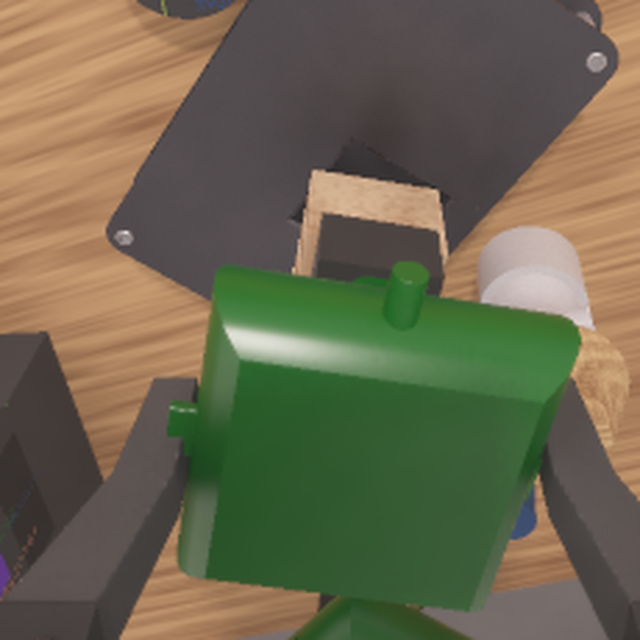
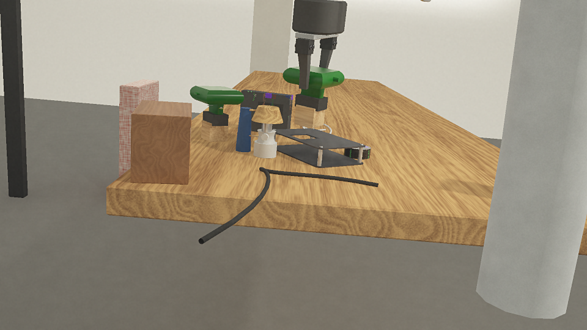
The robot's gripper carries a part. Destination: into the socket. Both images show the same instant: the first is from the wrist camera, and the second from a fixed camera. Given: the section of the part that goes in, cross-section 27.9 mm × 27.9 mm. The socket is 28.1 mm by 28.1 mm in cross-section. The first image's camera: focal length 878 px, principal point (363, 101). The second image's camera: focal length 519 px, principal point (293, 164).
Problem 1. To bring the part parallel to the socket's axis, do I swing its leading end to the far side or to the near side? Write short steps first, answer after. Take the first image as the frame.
Leading end at (364, 229)
50 mm back along its center line: (364, 390)
If it were straight, that would be at (341, 397)
The difference has a component of 9.5 px to the near side
At about 4.19 px/mm, that's 9.5 / 4.19 = 2.3 mm
Its back end leans asin(2.3 / 50) = 3° that way, so its leading end points to the far side
Answer: Near side
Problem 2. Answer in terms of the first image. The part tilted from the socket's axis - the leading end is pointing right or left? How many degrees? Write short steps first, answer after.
Leading end at (364, 229)
50 mm back along its center line: (364, 390)
If it were straight, that would be at (341, 397)
The difference has a component of 21.2 px right
At about 5.74 px/mm, that's 21.2 / 5.74 = 3.7 mm
Its back end leans asin(3.7 / 50) = 4° that way, so its leading end points left
Answer: Left, 4°
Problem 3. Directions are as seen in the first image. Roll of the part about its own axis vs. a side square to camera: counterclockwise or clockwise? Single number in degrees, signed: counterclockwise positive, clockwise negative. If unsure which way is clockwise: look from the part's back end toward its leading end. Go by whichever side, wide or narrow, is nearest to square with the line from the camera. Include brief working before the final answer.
Across its leading end, its midline runs from (306, 220) to (421, 238)
Square to the camera, that would run from (305, 229) to (422, 229)
So it's rolled about 11° clockwise
Answer: -11
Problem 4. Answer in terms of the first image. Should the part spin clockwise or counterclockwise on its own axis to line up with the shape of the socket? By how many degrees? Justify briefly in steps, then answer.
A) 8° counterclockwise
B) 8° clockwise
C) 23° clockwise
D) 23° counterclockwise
Across its leading end, its midline runs from (306, 220) to (421, 238)
Matched to the socket, that would run from (314, 202) to (412, 256)
So it's rolled about 23° counterclockwise
Answer: C
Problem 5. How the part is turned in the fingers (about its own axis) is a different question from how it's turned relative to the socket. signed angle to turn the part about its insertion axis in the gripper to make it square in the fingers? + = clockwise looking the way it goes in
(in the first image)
-11°
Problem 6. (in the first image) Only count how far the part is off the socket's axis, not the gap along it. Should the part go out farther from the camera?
Yes
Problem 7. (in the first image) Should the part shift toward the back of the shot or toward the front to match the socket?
Toward the back
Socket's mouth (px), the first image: (369, 210)
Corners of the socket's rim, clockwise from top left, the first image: (352, 141), (449, 200), (384, 275), (291, 220)
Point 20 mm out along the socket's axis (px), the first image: (362, 261)
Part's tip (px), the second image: (308, 124)
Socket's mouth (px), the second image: (303, 136)
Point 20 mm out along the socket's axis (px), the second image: (305, 121)
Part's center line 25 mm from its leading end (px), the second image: (310, 105)
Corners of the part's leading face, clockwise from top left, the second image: (294, 124), (305, 121), (322, 125), (312, 128)
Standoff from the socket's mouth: 16.2 mm
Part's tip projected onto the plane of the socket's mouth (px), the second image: (307, 137)
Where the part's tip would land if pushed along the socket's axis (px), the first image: (369, 190)
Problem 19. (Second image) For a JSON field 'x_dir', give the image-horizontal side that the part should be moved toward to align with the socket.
left
